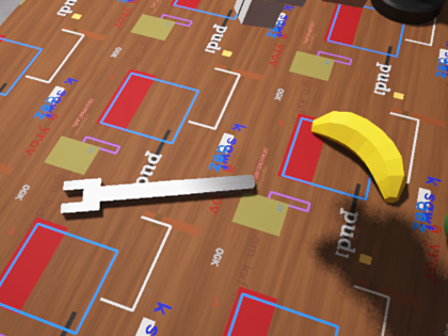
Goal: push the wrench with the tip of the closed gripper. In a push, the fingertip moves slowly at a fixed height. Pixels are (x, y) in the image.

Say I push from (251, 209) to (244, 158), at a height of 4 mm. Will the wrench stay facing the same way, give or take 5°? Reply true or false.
false
